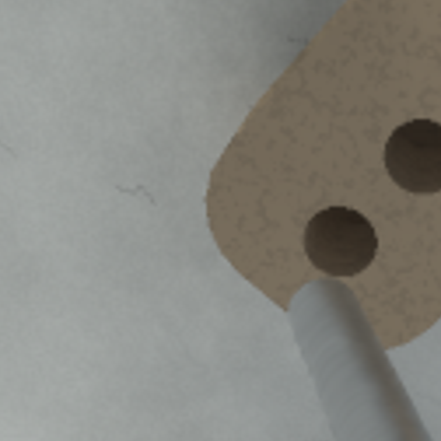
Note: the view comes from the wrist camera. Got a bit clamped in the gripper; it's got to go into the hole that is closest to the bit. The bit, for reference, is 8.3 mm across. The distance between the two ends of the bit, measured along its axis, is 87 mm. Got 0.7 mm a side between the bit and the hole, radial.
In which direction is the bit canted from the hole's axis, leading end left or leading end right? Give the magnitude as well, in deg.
left, 17°
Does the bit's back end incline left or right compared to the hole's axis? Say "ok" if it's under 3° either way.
right
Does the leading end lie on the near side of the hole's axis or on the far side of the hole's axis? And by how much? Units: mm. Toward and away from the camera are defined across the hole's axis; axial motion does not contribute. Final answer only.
far side, 0.2 mm
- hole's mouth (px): (340,242)
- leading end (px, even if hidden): (322,308)
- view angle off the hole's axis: 21°
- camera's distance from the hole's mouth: 16.1 cm
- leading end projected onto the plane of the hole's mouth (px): (341,244)
